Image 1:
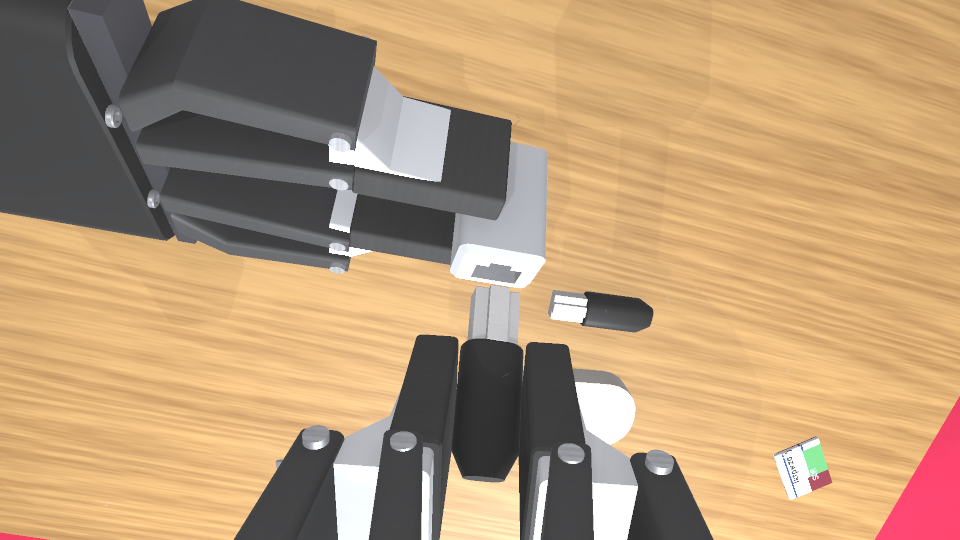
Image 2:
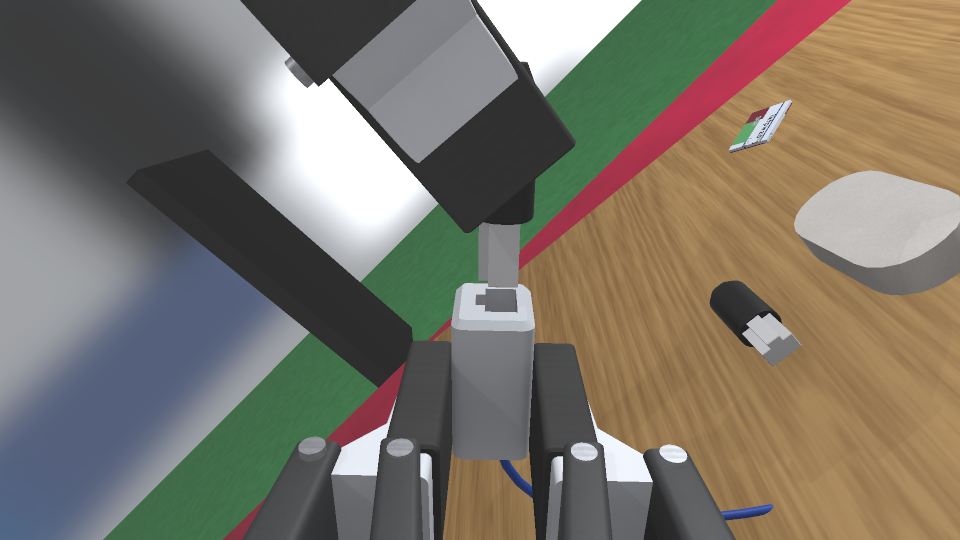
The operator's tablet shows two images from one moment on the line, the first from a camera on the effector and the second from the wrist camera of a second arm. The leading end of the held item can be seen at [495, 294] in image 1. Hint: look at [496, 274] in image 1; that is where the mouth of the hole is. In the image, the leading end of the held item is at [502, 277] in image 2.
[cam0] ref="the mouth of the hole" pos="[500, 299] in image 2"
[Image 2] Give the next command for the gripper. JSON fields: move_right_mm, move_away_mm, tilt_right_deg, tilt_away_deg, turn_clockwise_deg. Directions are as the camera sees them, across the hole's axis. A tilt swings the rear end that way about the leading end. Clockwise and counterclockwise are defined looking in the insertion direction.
{"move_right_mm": -0.2, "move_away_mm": -0.2, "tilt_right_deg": 0, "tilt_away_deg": 0, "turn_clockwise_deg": 0}
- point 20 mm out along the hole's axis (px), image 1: [491, 345]
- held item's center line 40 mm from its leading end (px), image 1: [485, 450]
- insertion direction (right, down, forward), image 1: [0.07, -0.89, 0.46]
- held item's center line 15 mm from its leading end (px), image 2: [504, 214]
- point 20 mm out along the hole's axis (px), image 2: [503, 217]
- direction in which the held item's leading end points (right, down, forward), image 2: [-0.01, 0.92, 0.38]
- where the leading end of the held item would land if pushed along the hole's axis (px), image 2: [501, 299]
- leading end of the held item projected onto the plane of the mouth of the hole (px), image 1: [496, 275]
